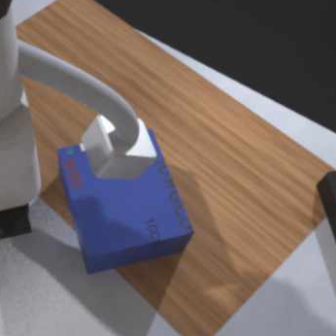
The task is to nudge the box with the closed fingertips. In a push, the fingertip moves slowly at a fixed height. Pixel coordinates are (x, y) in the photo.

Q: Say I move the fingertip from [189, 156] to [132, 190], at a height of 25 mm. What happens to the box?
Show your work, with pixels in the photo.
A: In the photo, it goes mostly left.
The center of mass is at [120, 200]. Projected to the push's height, it's at [121, 196].
The push's line passes through the center of mass.
Pushing left, through the center of mass, slides it with almost no turn.
Answer: It slides along with almost no turn.
